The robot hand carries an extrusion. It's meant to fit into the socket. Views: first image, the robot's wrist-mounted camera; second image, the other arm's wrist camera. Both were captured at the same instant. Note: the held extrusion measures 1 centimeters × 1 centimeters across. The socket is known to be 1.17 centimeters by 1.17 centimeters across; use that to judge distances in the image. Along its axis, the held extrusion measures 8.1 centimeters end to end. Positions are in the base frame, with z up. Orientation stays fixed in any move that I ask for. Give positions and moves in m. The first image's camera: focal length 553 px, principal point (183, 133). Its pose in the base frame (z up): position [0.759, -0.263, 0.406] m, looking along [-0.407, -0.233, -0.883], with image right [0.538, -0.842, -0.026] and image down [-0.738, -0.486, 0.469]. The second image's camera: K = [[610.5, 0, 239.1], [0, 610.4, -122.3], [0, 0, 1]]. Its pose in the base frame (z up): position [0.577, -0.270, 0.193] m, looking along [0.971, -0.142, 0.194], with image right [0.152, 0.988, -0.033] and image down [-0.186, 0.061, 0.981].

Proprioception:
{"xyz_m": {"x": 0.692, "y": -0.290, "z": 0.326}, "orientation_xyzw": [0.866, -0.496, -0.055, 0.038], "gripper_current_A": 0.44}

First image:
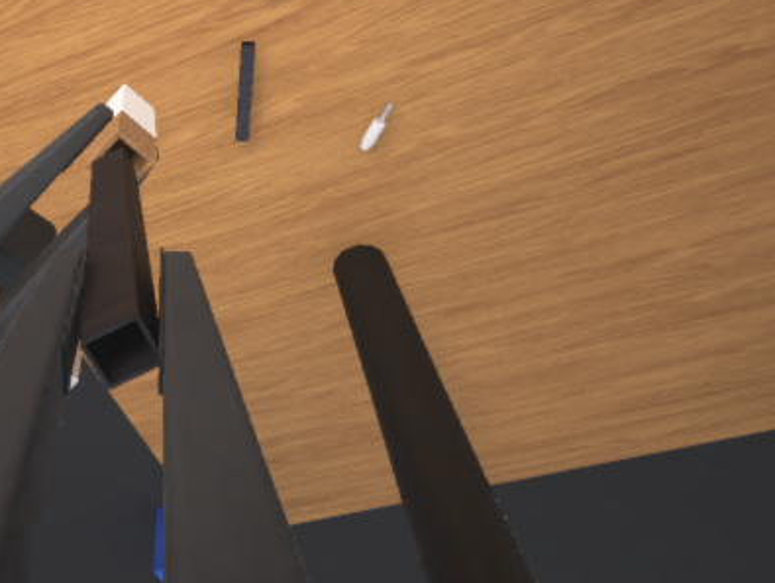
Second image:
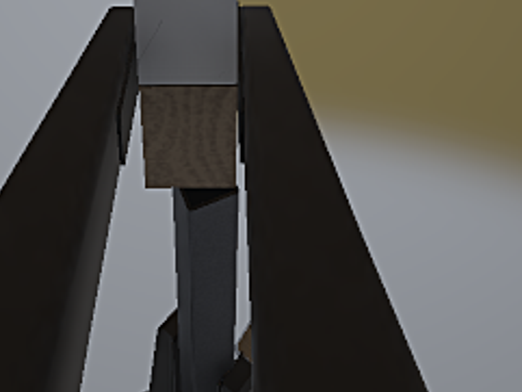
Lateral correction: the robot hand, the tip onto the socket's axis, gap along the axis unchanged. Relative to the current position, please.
{"x": 0.000, "y": -0.002, "z": 0.000}

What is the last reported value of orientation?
[0.866, -0.496, -0.055, 0.038]
